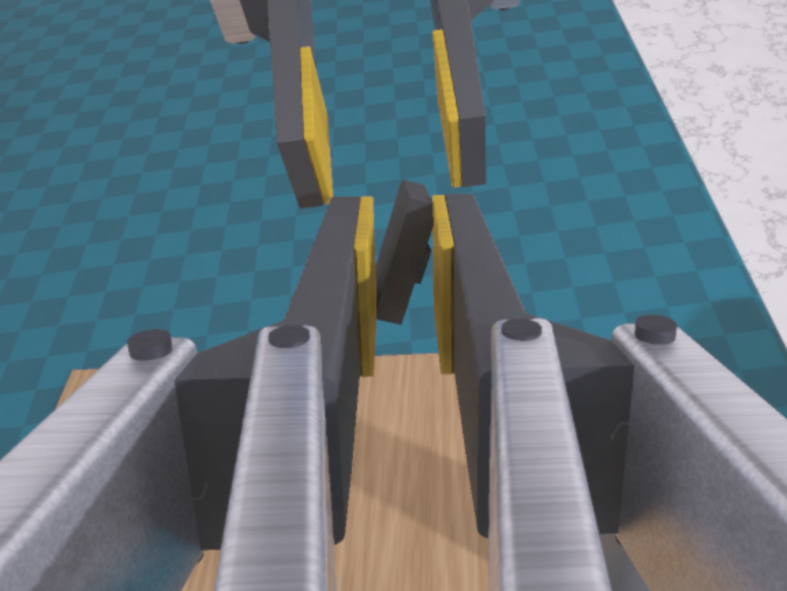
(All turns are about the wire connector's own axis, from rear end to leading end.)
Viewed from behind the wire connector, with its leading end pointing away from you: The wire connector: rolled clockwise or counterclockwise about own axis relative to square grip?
clockwise
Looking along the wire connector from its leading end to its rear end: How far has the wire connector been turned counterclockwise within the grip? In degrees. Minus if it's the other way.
18
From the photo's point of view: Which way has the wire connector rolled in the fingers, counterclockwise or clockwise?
clockwise
